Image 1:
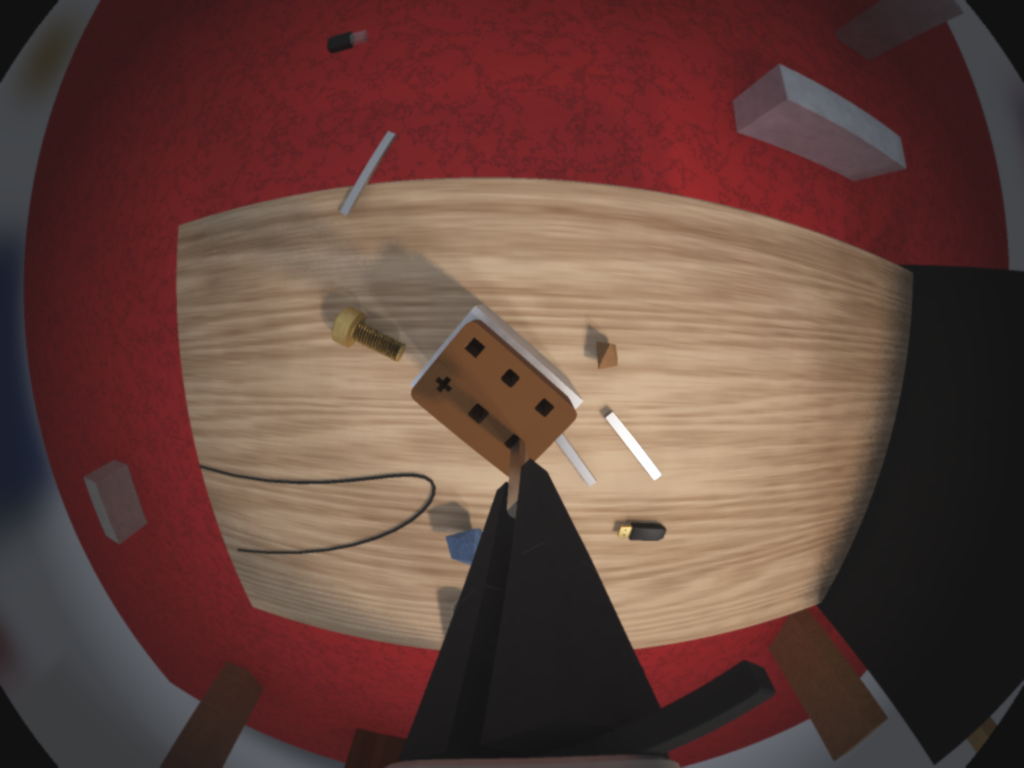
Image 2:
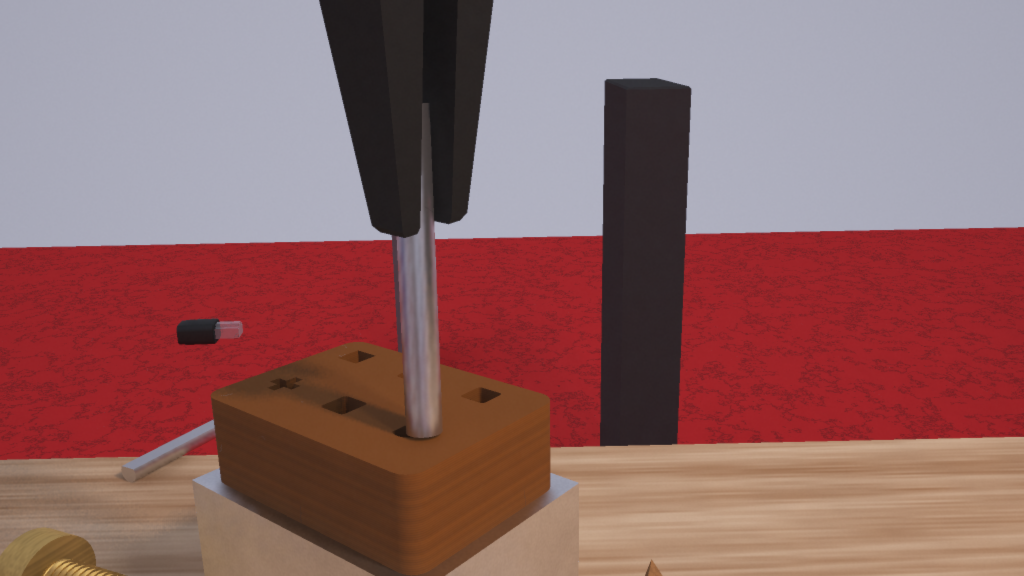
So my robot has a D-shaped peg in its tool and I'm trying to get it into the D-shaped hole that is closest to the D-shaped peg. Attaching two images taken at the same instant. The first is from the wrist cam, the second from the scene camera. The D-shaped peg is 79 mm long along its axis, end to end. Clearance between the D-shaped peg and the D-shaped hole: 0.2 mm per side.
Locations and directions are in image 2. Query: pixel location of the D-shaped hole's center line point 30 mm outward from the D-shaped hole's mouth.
(404,314)
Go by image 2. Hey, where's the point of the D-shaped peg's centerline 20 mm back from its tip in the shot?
(420,352)
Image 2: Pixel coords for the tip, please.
(424,431)
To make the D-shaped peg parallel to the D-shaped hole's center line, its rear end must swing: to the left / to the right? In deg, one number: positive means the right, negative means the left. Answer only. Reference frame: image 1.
0
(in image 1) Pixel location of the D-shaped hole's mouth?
(512,441)
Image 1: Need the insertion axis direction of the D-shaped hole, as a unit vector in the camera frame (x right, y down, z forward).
[0.01, -0.23, 0.97]
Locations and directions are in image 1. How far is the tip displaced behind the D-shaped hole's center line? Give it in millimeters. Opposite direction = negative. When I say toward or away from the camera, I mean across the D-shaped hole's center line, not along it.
2.9
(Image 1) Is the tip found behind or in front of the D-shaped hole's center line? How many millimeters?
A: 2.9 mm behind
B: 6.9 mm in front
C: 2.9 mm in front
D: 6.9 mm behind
A
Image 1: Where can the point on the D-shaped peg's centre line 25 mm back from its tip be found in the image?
(518,461)
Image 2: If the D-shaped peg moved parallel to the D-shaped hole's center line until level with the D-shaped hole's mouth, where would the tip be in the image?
(424,433)
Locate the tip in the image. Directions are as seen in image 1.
(518,446)
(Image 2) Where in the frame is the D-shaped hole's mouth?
(410,429)
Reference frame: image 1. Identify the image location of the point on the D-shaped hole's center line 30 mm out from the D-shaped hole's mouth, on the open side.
(511,464)
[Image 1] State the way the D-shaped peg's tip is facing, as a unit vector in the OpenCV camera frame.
[0.01, -0.12, 0.99]
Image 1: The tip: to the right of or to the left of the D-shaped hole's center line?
Right
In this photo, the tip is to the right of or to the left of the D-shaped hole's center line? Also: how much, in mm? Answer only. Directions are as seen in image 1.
3.5 mm right
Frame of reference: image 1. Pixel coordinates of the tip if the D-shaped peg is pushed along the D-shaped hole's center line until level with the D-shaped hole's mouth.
(518,446)
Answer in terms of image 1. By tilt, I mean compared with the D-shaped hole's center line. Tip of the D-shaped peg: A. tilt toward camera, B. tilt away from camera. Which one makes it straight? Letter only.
A
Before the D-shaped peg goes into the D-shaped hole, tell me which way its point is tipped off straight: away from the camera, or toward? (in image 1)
Away
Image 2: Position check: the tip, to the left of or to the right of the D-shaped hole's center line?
Right
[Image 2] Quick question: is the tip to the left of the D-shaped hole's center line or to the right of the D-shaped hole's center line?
Right
